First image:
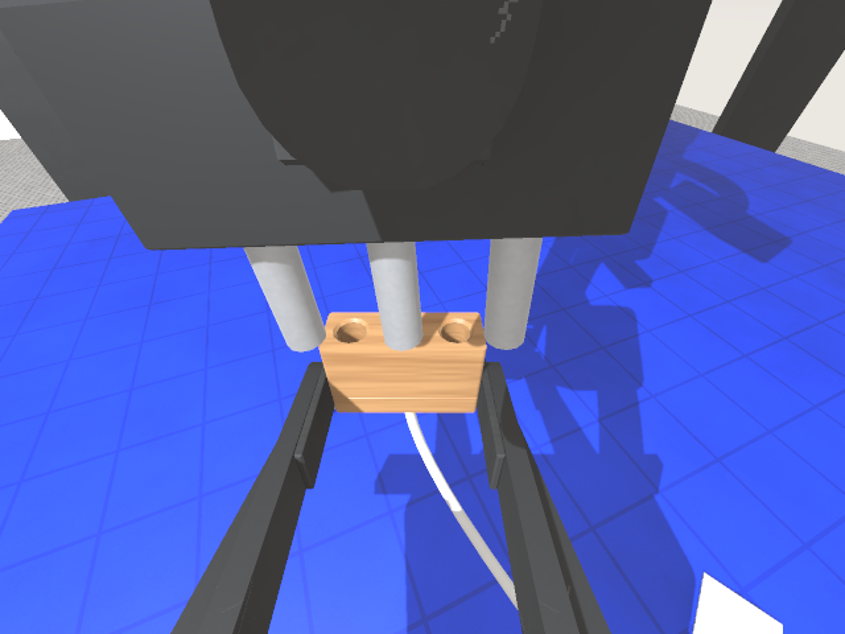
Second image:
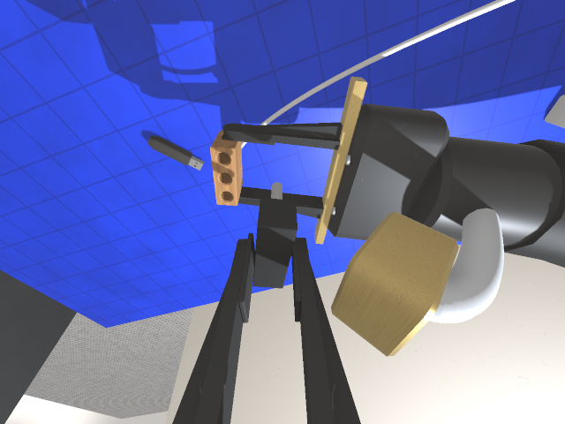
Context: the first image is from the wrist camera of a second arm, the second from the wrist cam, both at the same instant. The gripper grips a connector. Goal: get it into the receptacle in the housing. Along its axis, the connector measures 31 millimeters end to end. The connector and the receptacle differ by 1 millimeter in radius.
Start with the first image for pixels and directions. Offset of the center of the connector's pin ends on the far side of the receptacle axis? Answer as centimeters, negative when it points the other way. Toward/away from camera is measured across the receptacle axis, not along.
-2.79

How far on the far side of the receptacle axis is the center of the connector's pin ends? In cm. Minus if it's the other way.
-2.79

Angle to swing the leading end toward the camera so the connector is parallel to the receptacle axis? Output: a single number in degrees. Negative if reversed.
-0.4

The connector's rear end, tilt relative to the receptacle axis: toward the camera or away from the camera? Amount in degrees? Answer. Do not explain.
Away, 0.4°

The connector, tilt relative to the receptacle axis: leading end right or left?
Right

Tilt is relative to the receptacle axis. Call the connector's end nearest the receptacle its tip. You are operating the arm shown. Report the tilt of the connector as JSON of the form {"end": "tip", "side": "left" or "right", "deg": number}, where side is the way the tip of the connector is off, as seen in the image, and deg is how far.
{"end": "tip", "side": "right", "deg": 3.5}

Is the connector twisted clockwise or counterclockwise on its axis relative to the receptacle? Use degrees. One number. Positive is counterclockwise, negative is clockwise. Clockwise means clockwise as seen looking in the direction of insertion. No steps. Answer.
-2.6

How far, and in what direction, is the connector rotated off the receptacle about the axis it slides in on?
2.6 degrees clockwise

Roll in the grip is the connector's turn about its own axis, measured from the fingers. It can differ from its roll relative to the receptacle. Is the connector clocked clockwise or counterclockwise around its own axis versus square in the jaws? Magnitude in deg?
Clockwise, 8.2°
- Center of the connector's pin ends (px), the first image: x=403, y=336
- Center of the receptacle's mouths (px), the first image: x=403, y=330
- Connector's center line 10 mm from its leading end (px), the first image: x=393, y=266
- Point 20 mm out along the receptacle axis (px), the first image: x=399, y=254
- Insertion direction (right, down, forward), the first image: [0.00, 0.75, 0.66]
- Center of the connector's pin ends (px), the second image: x=274, y=207
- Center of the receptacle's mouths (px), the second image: x=225, y=179
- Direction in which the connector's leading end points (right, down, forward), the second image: [0.00, -0.67, 0.74]
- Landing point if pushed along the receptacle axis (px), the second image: x=275, y=179
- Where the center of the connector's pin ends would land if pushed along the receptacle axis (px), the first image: x=408, y=443

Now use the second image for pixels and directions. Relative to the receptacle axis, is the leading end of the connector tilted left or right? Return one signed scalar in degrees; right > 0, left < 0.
-0.5

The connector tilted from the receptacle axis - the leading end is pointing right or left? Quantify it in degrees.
Left, 0.5°
